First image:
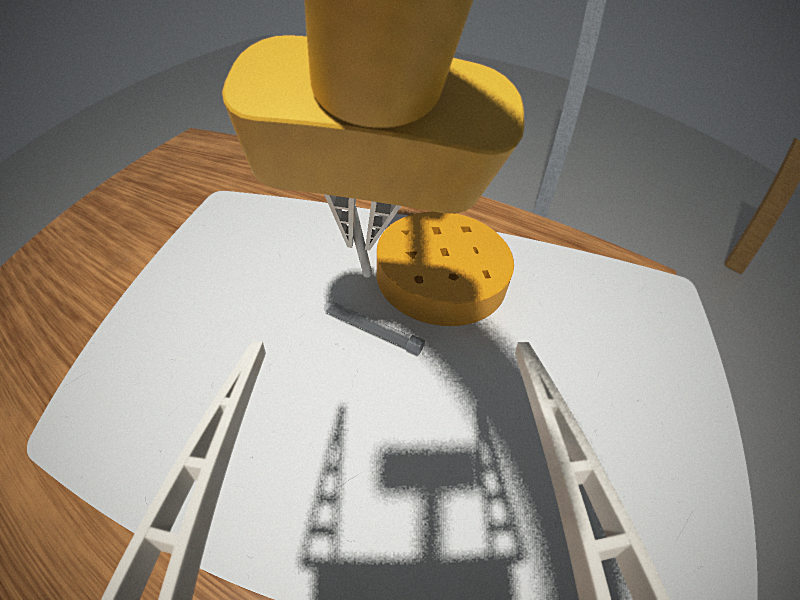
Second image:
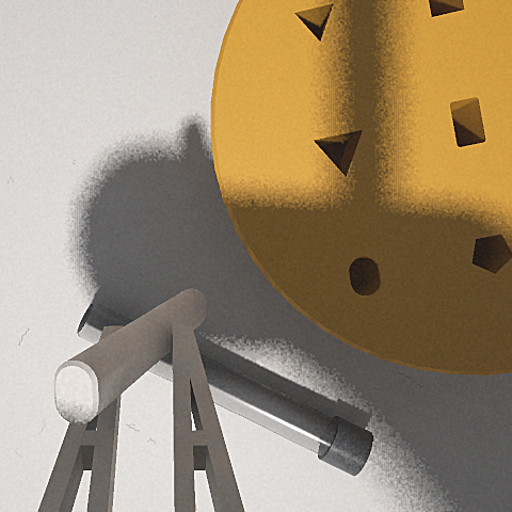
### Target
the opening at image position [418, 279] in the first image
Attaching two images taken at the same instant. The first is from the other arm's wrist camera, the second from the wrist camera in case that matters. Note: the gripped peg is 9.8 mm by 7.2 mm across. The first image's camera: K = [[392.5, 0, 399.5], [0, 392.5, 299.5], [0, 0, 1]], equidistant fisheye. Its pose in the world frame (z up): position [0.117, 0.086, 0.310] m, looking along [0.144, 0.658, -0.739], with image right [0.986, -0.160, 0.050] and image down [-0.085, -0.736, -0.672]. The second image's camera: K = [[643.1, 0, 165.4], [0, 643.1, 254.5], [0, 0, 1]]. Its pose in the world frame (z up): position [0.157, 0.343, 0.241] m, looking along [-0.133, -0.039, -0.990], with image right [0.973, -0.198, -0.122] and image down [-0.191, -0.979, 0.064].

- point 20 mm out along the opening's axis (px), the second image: (381, 285)

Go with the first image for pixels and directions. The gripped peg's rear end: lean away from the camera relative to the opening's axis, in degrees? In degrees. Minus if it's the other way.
-2.3

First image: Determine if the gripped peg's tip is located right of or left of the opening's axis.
left
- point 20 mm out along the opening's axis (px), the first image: (420, 262)
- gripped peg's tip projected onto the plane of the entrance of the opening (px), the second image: (195, 301)
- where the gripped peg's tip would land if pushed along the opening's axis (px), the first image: (368, 282)

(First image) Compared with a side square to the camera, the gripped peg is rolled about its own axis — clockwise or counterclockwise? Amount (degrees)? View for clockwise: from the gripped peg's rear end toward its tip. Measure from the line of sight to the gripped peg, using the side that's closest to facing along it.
Unclear from this view: probably between 20.0° clockwise and 10.0° counterclockwise. A closer look or another angle would help.

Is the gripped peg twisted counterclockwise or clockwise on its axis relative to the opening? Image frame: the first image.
clockwise

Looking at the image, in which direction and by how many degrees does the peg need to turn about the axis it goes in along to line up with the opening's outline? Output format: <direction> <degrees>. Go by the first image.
counterclockwise 11.4
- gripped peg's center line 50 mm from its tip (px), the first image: (356, 227)
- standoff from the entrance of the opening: 10 mm
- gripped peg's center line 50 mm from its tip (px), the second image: (123, 358)

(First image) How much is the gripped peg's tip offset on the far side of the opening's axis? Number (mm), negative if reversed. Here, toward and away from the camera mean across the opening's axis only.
-7

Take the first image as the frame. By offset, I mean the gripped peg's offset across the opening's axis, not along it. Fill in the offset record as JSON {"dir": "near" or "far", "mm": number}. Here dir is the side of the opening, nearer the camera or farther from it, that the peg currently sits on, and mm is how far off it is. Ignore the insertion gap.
{"dir": "near", "mm": 7}
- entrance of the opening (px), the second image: (364, 276)
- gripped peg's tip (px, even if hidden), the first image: (367, 273)
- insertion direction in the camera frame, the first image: [-0.05, 0.67, 0.74]
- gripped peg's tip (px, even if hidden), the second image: (192, 307)
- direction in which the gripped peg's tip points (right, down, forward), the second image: [0.29, -0.10, 0.95]

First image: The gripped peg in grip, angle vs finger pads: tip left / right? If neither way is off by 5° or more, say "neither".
right

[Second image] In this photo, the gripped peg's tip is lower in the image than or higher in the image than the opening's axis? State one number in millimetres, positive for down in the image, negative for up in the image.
7

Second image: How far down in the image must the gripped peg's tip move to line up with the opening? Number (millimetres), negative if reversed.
-7

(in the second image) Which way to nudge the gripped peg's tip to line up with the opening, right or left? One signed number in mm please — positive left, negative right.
-44

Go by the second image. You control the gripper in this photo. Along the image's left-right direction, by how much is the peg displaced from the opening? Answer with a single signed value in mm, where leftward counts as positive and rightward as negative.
+44 mm
